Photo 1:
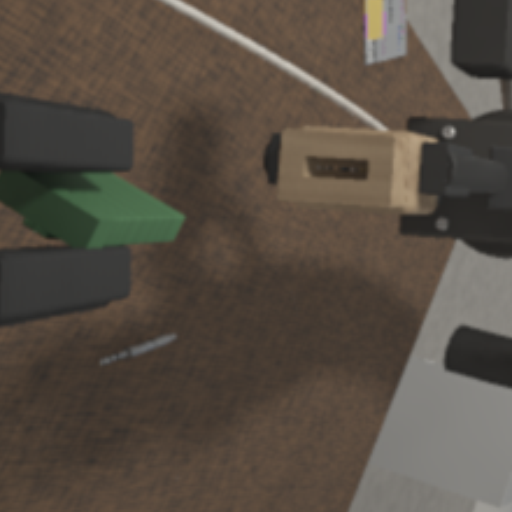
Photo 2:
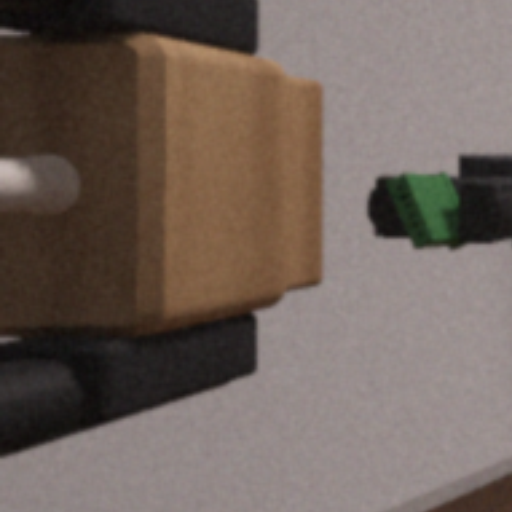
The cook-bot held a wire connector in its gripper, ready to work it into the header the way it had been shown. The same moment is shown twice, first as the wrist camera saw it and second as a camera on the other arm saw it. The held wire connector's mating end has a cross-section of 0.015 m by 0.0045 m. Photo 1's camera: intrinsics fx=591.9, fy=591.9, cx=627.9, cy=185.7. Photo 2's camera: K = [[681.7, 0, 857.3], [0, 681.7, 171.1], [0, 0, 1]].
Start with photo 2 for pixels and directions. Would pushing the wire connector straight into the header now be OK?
No. Tilt the wire connector's tail end 3° up in the image, pivoting on its leading end. Twist it 24° counterclockwise, as seen from its tail end. Move the wire connector 0.53 cm up in the image and 0.91 cm towards the camera. Then push it straight in.
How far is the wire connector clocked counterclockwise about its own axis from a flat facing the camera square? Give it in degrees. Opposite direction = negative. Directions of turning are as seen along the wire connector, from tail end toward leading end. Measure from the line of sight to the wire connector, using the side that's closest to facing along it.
-26
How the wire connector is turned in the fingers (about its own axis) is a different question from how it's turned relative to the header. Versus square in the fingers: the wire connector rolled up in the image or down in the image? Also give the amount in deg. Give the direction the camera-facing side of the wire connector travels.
up, 28°
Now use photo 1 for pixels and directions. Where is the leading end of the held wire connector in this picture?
(142, 206)
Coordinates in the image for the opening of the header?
(336, 168)
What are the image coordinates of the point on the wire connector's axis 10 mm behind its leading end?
(75, 207)
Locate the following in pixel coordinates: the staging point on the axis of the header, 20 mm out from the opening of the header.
(279, 162)
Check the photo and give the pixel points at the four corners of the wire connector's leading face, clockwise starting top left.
(110, 171), (187, 216), (174, 242), (98, 196)
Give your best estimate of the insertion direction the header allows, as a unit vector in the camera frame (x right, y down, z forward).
[0.06, 0.03, 1.00]
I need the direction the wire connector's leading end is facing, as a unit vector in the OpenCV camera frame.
[0.11, 0.02, 0.99]
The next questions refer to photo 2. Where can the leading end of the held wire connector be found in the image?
(409, 210)
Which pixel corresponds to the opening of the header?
(261, 183)
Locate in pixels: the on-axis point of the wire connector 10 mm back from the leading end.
(439, 211)
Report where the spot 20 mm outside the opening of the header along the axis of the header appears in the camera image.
(368, 182)
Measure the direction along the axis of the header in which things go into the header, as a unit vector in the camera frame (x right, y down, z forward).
[0.00, -0.01, -1.00]
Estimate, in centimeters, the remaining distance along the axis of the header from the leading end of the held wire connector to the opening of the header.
4.39 cm
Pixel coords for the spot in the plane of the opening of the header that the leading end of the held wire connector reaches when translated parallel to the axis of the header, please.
(194, 225)
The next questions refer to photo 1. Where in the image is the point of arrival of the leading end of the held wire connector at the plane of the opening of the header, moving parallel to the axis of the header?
(309, 205)
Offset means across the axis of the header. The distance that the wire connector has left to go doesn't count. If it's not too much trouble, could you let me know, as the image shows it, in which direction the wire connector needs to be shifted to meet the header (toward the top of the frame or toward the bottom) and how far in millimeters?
Toward the top of the frame, 8.8 mm
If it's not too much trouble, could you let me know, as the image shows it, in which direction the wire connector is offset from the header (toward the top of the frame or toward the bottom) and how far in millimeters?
Toward the bottom of the frame, 8.8 mm
